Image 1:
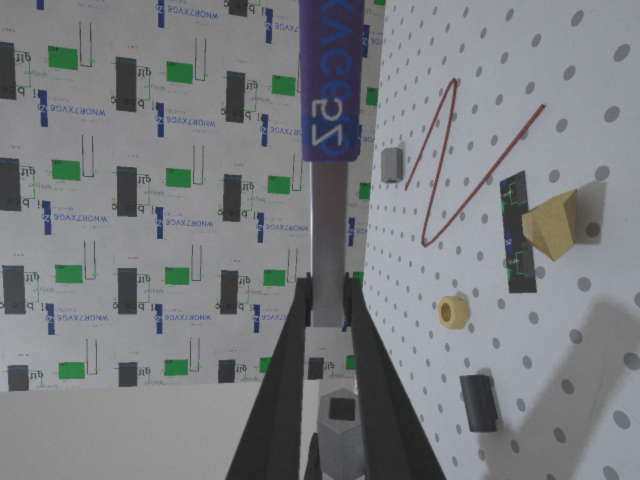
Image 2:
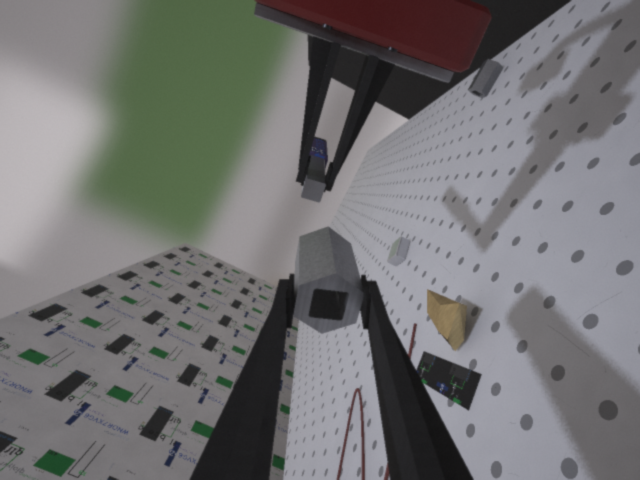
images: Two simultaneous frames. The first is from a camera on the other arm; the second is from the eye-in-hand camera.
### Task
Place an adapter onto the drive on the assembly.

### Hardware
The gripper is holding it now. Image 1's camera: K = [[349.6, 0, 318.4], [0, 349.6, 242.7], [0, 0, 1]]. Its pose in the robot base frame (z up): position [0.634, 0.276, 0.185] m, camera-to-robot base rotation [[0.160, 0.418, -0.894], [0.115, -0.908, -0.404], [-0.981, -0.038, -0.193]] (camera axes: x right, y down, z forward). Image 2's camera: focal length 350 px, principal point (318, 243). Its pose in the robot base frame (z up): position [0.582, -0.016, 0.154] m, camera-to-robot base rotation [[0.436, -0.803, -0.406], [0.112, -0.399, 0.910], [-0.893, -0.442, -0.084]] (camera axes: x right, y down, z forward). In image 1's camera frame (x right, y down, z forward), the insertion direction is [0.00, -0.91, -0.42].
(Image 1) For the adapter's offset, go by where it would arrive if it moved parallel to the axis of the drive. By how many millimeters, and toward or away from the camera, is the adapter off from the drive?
8.2 mm away from the camera.
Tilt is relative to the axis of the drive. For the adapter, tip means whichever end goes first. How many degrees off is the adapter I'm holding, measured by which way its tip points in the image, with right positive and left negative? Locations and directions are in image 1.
-3.0°
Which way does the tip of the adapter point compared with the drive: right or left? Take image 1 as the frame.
Left
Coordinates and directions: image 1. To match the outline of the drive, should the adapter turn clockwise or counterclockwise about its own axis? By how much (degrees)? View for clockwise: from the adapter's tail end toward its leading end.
clockwise, 6.6 degrees
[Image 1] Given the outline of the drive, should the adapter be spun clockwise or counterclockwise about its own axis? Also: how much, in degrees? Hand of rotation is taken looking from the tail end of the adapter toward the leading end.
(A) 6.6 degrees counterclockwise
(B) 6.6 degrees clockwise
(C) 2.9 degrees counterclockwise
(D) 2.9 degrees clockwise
B
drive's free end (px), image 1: (327, 317)
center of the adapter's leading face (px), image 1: (342, 408)
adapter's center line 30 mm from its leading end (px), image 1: (343, 448)
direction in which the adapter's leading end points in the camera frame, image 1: [-0.05, -0.91, -0.42]
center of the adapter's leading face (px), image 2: (322, 252)
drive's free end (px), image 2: (313, 190)
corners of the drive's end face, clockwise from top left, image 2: (306, 178), (326, 184), (320, 202), (300, 197)
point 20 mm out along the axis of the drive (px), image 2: (312, 201)
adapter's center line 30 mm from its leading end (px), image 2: (326, 289)
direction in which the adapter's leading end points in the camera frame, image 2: [-0.04, -0.46, 0.89]
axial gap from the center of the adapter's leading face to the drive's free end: 62.2 mm
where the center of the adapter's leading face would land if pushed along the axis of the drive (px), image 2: (322, 205)
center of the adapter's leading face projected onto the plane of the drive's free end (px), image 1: (346, 306)
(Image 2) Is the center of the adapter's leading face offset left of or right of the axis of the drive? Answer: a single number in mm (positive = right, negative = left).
6.0
